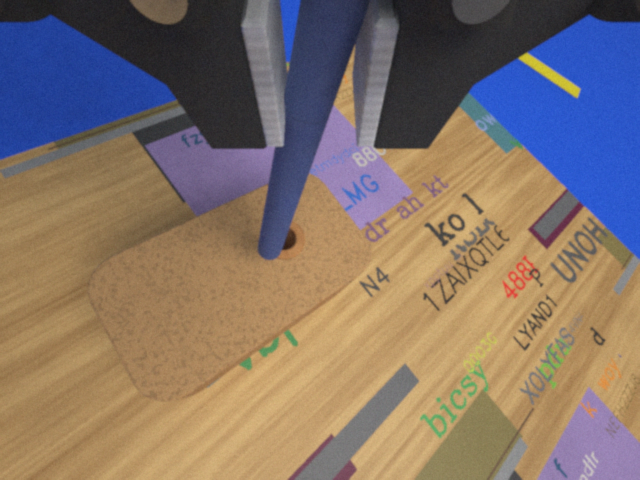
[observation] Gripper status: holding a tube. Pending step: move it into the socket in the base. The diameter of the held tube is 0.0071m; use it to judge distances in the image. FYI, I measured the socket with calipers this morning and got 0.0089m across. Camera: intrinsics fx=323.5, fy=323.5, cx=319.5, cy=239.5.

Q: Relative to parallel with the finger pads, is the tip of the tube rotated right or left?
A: Left
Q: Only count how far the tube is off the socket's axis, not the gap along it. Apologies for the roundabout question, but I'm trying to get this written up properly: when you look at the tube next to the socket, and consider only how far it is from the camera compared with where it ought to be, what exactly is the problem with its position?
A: It's too close to the camera
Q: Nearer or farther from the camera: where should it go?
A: farther
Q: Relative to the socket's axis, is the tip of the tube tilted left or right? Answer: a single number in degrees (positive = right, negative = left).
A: 0
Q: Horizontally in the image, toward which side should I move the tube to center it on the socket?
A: The right.
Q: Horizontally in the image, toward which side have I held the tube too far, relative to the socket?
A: The left.
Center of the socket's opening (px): (283, 237)
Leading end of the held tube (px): (269, 248)
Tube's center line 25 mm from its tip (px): (280, 208)
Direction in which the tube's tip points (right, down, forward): [-0.24, 0.40, 0.89]
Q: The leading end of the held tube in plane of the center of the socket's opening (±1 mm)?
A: No
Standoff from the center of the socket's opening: 10 mm
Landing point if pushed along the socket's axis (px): (266, 260)
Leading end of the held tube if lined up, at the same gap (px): (288, 224)
